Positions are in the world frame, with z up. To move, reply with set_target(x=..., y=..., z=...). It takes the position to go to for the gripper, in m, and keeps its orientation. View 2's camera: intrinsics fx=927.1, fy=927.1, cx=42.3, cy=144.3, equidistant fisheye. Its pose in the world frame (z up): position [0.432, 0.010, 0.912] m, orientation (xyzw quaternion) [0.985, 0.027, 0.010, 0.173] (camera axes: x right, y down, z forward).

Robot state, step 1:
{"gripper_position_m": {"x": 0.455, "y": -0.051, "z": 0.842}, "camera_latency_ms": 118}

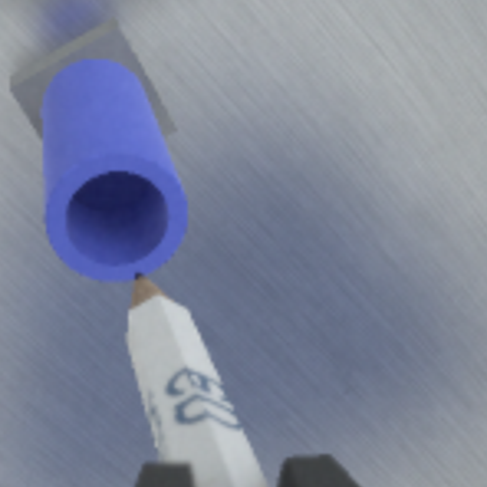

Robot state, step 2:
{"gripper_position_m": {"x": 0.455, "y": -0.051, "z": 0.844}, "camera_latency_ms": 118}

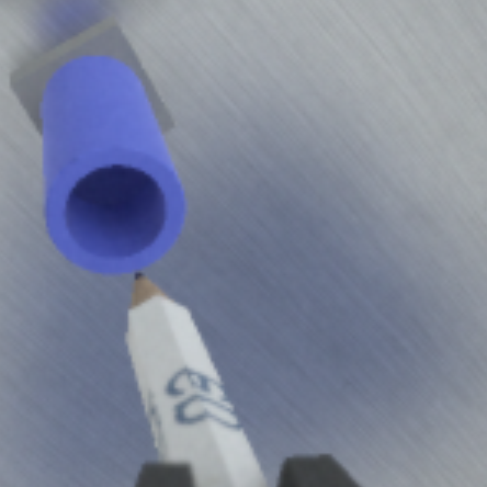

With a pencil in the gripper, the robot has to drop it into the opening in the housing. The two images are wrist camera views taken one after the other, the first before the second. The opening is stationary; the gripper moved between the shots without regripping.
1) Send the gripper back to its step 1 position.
set_target(x=0.455, y=-0.051, z=0.842)
